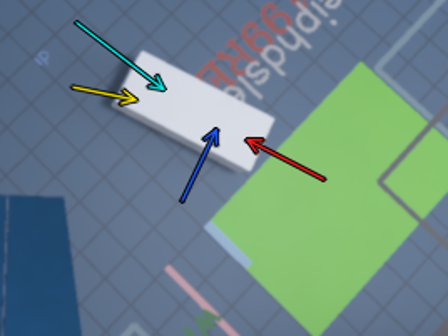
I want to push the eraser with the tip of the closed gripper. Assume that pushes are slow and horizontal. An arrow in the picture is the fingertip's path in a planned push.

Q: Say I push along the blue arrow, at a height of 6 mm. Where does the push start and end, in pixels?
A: From [182, 201] to [216, 129]

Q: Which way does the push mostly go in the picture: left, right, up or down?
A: up

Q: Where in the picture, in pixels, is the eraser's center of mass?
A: [190, 112]

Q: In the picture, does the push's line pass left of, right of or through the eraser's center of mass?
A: Right of it

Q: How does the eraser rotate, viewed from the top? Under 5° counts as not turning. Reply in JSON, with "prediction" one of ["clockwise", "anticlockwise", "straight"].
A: {"prediction": "anticlockwise"}
